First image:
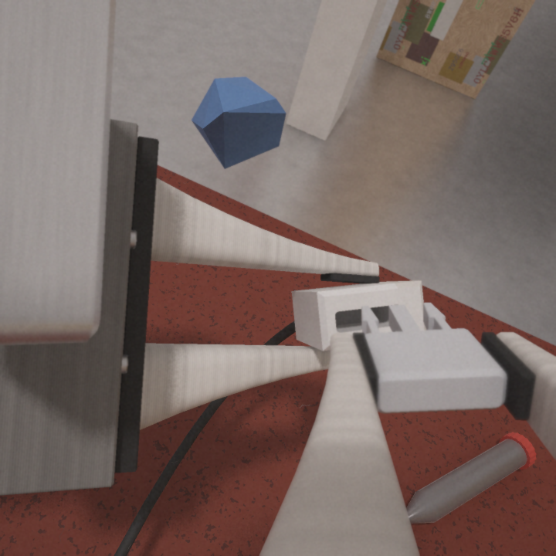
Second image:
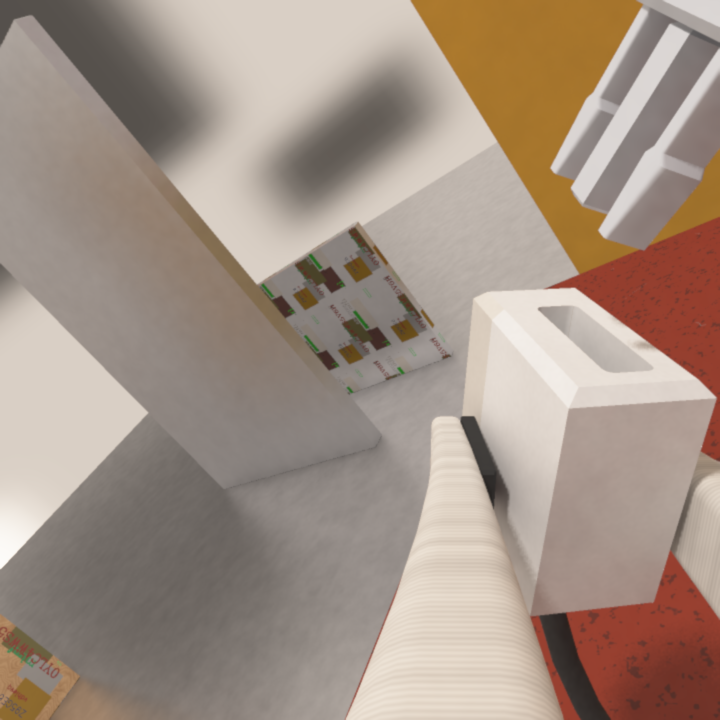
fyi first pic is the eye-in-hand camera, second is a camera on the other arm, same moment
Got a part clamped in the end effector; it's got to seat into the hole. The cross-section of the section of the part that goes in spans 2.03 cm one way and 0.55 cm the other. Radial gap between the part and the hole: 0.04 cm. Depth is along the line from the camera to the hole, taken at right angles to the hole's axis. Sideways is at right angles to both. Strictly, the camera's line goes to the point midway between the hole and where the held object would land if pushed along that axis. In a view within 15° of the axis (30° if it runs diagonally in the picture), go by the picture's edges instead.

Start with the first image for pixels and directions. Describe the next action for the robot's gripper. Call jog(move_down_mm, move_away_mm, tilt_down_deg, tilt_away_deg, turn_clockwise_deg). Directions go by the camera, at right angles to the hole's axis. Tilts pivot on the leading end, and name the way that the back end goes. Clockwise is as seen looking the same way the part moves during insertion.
jog(2.3, -0.3, -20, 11, 0)
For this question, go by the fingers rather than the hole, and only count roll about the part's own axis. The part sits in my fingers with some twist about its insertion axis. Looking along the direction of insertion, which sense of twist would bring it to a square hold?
Clockwise
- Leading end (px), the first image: x=396, y=314
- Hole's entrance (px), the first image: x=368, y=318
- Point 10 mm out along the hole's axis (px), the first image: x=383, y=320
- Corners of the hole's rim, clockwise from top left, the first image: x=334, y=311, x=400, y=304, x=402, y=324, x=336, y=333
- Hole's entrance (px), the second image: x=589, y=335
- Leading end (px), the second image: x=593, y=205
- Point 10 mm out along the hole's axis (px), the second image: x=603, y=261
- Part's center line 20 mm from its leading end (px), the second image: x=706, y=30
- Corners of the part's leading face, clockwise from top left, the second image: x=549, y=167, x=585, y=178, x=645, y=251, x=604, y=238
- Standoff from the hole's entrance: 16.8 mm
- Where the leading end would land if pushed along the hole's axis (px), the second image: x=571, y=333
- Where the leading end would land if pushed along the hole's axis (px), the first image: x=370, y=311
